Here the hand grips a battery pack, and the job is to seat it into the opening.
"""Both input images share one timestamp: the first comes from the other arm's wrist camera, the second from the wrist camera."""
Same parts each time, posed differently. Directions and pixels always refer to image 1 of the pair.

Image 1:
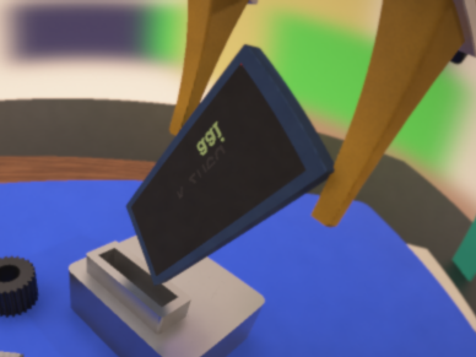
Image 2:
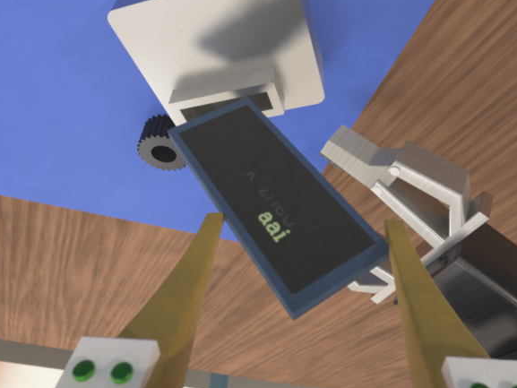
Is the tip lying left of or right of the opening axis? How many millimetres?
2 mm right

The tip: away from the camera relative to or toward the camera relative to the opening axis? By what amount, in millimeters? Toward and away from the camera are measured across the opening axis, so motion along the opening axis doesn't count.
8 mm away

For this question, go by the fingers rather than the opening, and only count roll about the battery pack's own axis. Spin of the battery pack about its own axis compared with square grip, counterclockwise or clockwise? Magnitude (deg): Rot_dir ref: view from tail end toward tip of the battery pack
0°

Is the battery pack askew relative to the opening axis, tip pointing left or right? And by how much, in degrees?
19° left

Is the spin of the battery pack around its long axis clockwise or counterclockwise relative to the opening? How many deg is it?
15° clockwise
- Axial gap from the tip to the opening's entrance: 13 mm

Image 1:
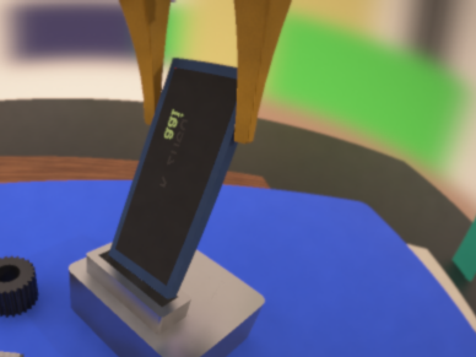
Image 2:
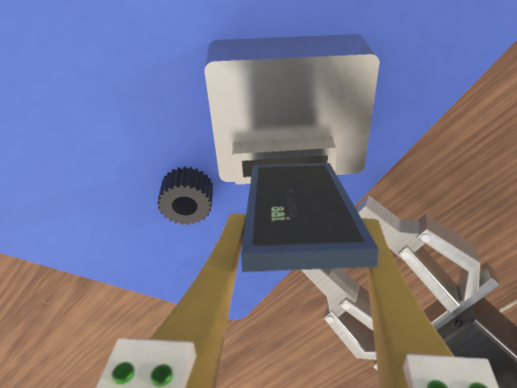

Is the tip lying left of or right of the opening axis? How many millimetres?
2 mm right

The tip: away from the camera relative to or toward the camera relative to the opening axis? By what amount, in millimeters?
3 mm toward

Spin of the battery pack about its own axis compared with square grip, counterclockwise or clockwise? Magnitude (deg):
2° counterclockwise

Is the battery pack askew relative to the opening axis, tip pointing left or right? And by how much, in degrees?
12° left

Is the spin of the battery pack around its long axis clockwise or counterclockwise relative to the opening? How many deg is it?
1° clockwise
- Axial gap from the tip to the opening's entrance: 2 mm
